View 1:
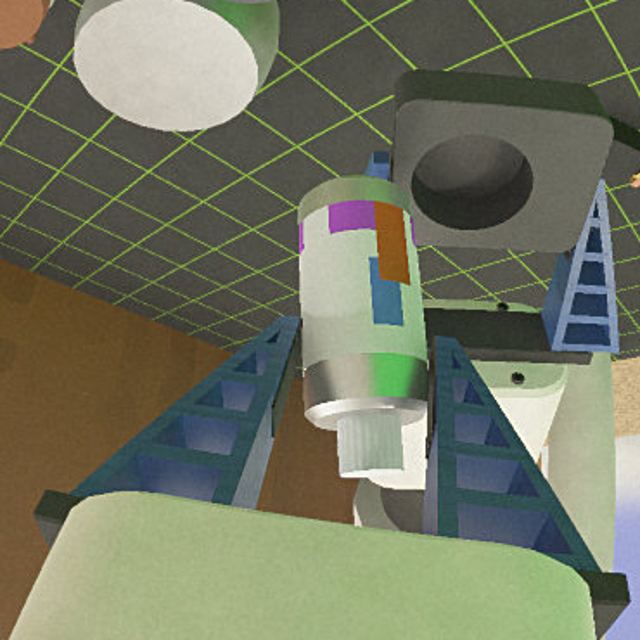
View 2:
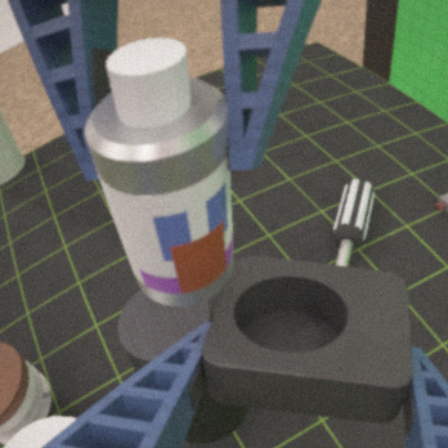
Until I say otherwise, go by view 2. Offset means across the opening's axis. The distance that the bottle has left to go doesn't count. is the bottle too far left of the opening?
yes
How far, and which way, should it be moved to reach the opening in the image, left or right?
30 mm right
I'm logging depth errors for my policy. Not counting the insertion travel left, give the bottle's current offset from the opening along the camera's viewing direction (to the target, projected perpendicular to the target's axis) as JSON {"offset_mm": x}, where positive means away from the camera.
{"offset_mm": 10}
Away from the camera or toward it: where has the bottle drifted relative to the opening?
Away from it
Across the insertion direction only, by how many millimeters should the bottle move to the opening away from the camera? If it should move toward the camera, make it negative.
-10 mm
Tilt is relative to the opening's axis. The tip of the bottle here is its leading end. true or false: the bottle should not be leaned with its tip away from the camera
true
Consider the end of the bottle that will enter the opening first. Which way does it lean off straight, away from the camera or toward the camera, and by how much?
Away from the camera, 19.2°
